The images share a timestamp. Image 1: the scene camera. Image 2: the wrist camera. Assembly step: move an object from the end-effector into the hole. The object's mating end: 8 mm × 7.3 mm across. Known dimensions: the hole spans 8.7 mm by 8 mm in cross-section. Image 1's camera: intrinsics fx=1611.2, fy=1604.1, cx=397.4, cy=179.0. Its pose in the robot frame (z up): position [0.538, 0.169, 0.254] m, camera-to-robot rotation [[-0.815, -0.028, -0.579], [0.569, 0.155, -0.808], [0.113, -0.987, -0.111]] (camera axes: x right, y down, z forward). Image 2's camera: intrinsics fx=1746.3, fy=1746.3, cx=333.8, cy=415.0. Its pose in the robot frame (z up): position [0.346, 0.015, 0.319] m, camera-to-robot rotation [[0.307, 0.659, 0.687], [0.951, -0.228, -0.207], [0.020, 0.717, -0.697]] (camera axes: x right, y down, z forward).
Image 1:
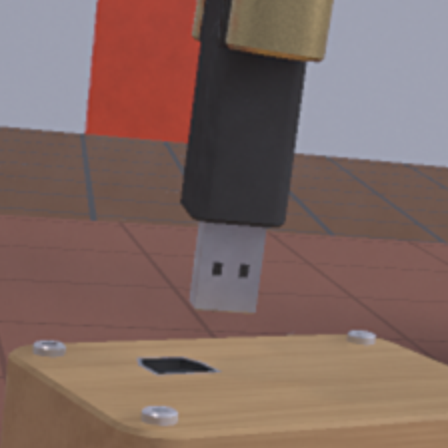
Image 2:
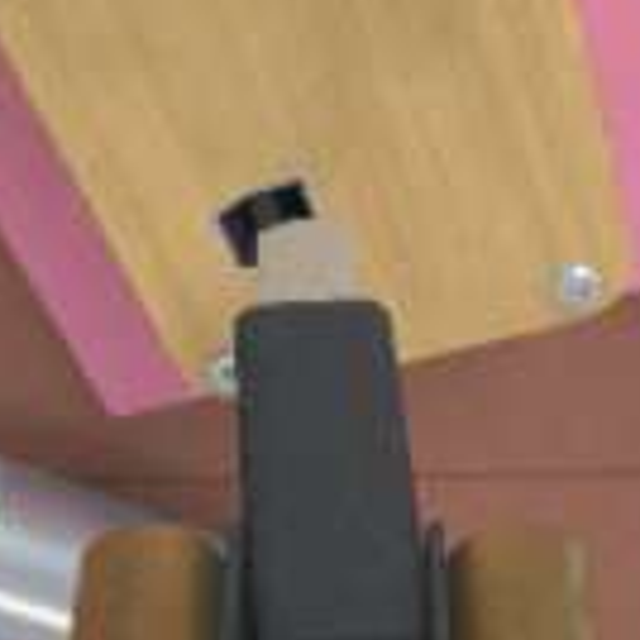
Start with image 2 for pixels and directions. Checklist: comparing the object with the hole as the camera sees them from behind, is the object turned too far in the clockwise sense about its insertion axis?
Yes
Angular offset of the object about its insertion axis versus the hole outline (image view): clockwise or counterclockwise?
clockwise
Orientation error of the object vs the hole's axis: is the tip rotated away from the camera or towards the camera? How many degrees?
1.0° away
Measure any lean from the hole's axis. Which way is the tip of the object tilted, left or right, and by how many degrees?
Left, 3.0 degrees
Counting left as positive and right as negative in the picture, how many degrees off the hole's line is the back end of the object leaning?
-3.0°
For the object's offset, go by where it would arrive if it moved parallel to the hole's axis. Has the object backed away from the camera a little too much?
No
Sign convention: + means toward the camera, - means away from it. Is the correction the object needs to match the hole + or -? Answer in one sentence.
The correction is -.
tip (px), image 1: [220, 305]
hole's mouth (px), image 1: [174, 365]
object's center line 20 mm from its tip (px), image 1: [239, 156]
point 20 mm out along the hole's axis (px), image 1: [189, 218]
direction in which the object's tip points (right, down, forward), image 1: [-0.14, 0.98, 0.15]
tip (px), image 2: [303, 257]
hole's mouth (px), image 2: [271, 230]
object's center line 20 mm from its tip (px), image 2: [319, 433]
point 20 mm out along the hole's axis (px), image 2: [270, 395]
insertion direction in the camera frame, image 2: [-0.02, -0.72, 0.70]
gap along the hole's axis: 9.1 mm
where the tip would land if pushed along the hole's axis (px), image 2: [302, 186]
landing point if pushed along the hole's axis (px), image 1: [213, 371]
